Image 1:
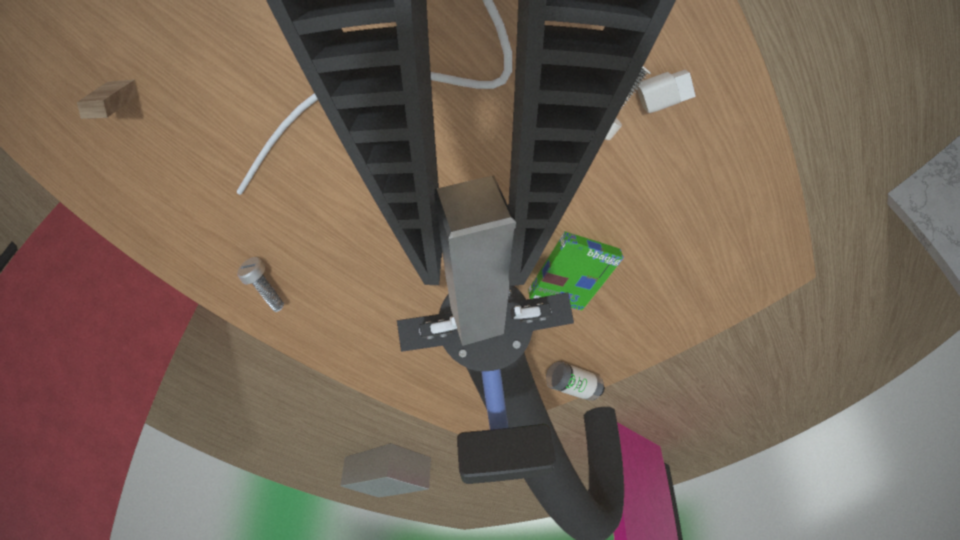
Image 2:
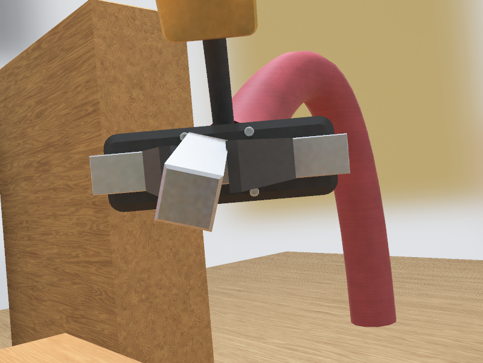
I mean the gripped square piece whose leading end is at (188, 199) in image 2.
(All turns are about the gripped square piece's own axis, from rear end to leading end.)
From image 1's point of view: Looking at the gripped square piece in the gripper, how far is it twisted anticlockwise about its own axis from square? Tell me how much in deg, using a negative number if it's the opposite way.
17
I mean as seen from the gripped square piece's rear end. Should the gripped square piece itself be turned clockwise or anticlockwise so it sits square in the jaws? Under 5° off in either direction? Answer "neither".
clockwise
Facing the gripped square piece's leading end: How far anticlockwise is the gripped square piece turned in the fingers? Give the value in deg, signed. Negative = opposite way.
-17
